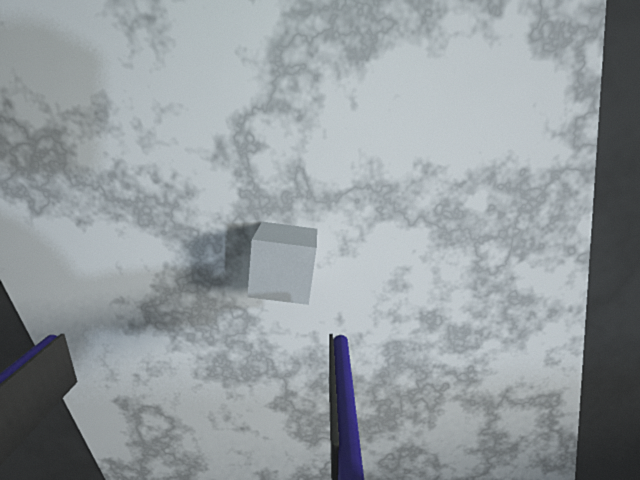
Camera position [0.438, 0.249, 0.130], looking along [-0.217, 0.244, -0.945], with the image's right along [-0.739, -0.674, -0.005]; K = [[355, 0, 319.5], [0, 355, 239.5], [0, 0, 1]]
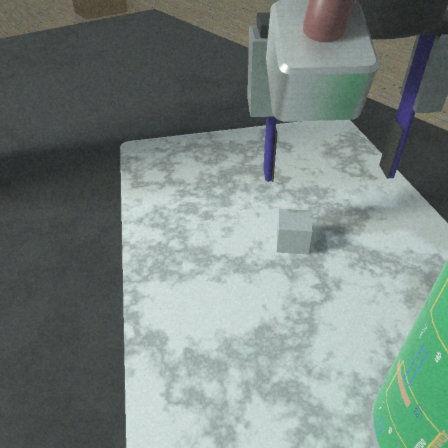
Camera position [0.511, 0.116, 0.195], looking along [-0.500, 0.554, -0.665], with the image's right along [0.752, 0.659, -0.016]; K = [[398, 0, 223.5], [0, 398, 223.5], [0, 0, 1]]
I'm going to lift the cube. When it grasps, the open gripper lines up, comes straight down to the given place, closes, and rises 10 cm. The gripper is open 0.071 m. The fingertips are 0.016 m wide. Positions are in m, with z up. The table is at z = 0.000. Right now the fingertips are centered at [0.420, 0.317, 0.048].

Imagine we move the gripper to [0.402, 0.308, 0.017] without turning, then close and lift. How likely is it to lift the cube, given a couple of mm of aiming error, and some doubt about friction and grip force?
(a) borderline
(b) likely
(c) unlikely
a

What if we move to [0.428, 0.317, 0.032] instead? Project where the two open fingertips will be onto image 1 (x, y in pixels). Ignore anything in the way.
[85, 309] and [311, 309]

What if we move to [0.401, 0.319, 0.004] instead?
[183, 319] and [358, 319]
